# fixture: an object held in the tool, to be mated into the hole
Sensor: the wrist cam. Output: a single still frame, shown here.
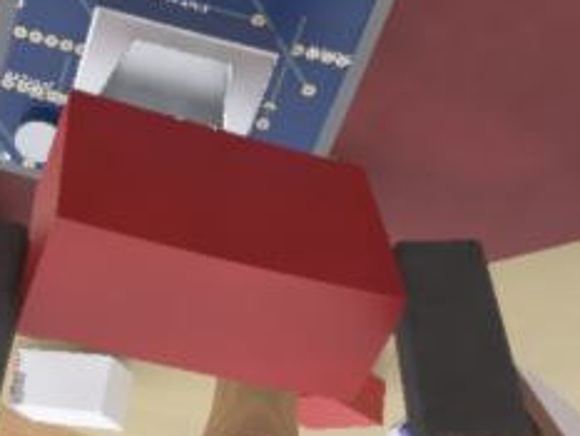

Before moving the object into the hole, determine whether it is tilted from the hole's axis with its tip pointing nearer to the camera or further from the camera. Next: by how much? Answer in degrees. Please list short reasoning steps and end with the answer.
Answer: Tip at (197, 154)
30 mm back along its center line: (211, 292)
If it were straight, that would be at (192, 308)
The difference has a component of 15.6 px nearer to the camera
At about 6.32 px/mm, that's 15.6 / 6.32 = 2.5 mm
Its back end leans asin(2.5 / 30) = 5° that way, so its tip points further from the camera
=> 5 degrees further
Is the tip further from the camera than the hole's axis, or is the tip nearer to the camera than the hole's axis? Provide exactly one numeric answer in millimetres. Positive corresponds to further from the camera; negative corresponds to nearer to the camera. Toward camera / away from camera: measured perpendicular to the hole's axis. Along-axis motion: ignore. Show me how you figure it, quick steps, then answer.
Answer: Tip at (197, 154), hole at (170, 86)
Gap along the axis ≈ 13.1 mm
Pushed straight in, it lands at (199, 102)
Its miss has a component of 13.6 px further from the camera
Scale that way ≈ 5.76 px/mm
Offset = 13.6 / 5.76 = 2.4 mm
=> 2.4
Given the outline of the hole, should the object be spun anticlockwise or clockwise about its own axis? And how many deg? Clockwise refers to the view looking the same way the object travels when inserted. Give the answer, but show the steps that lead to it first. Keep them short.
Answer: Across its tip, its midline runs from (141, 139) to (252, 169)
Matched to the hole, that would run from (140, 141) to (253, 166)
So it's rolled about 3° clockwise
=> 3 degrees anticlockwise
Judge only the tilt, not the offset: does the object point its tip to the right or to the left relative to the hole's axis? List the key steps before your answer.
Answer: Tip at (197, 154)
30 mm back along its center line: (211, 292)
If it were straight, that would be at (192, 308)
The difference has a component of 18.2 px to the right
At about 9.01 px/mm, that's 18.2 / 9.01 = 2.0 mm
Its back end leans asin(2.0 / 30) = 4° that way, so its tip points to the left
=> Left
